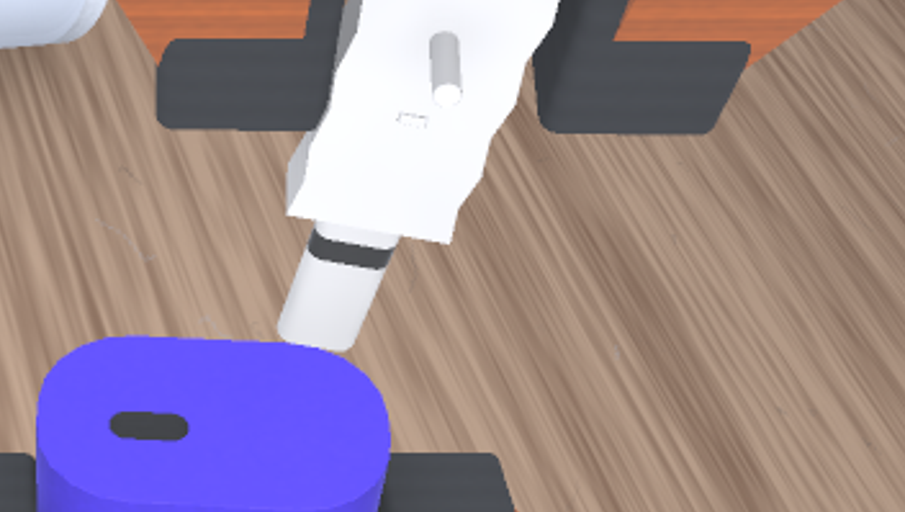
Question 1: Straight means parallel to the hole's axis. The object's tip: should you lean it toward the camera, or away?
toward
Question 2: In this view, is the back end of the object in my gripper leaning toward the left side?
No
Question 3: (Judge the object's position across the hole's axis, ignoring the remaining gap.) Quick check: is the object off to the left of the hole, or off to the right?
It's off to the right.
